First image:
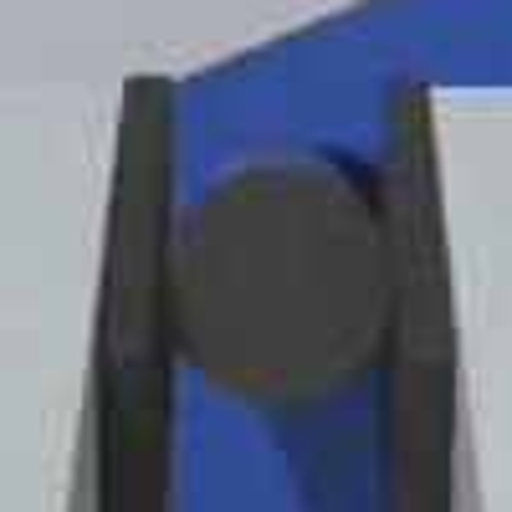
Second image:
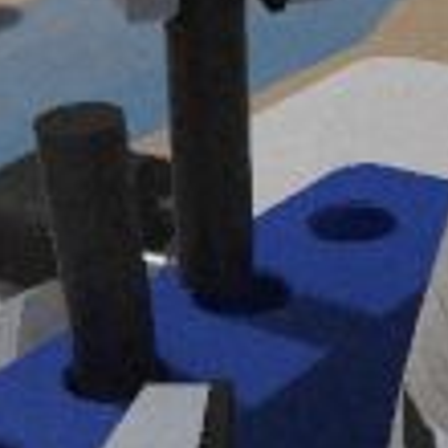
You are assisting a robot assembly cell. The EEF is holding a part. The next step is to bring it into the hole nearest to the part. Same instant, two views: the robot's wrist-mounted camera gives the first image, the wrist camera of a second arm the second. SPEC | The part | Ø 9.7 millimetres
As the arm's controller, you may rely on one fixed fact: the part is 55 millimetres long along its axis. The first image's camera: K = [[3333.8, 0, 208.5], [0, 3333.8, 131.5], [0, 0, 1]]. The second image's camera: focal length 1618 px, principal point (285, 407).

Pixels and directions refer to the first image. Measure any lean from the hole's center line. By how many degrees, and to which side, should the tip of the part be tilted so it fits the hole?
6° to the right

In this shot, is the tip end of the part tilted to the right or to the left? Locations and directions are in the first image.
It's tilted to the left.

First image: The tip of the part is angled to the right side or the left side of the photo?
It is angled to the left side.

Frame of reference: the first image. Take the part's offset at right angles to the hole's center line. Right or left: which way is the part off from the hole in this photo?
It's off to the left.

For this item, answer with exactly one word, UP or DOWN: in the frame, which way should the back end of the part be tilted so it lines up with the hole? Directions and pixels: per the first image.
DOWN

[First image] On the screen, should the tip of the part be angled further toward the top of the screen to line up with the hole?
Yes

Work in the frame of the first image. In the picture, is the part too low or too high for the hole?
It's too high in the picture.

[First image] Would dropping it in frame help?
Yes

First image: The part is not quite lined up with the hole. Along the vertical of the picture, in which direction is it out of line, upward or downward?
Upward
